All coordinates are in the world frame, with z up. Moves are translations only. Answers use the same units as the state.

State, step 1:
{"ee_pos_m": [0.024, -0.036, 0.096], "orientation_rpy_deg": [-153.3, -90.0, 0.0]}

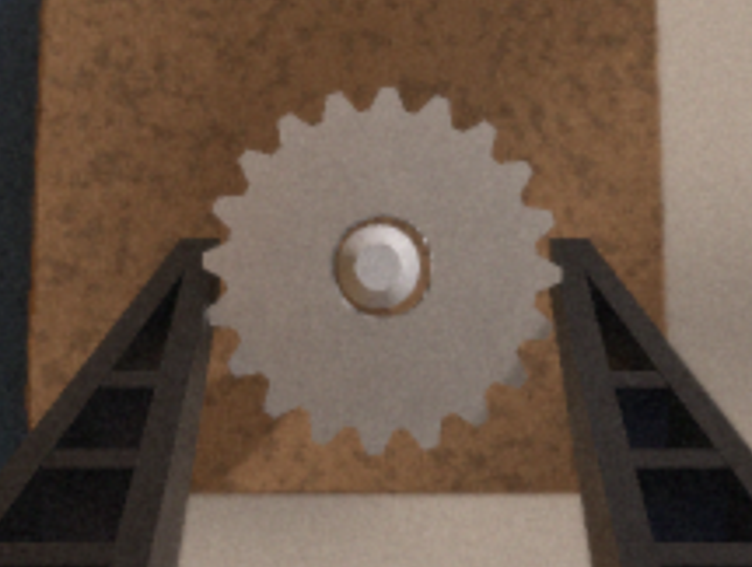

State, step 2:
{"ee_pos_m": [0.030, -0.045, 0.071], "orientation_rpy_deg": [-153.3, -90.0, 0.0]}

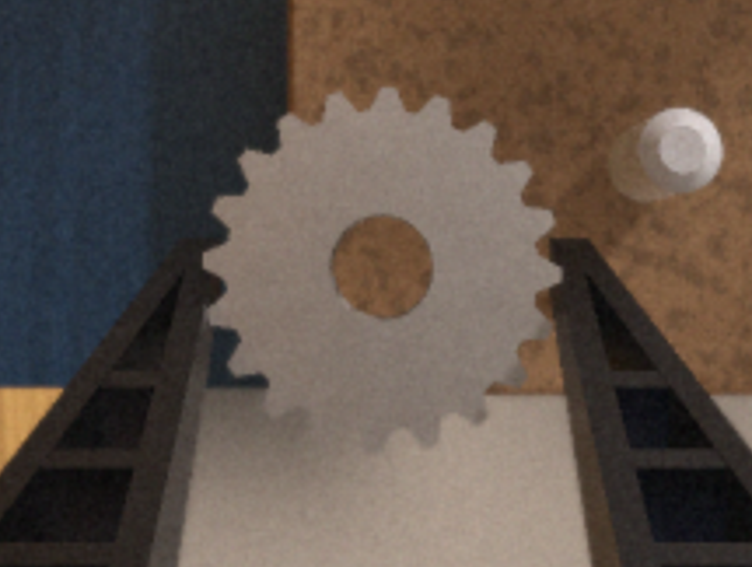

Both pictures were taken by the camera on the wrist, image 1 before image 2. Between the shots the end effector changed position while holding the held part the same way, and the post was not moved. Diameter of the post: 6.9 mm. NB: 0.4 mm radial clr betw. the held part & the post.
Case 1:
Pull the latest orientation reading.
[-153.3, -90.0, 0.0]
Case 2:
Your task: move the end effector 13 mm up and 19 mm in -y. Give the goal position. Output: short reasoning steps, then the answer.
Now at [0.030, -0.045, 0.071]
Move by [0.000, -0.019, 0.013]
x: 0.030 + 0.000 = 0.030
y: -0.045 - 0.019 = -0.064
z: 0.071 + 0.013 = 0.084
Answer: [0.030, -0.064, 0.084]
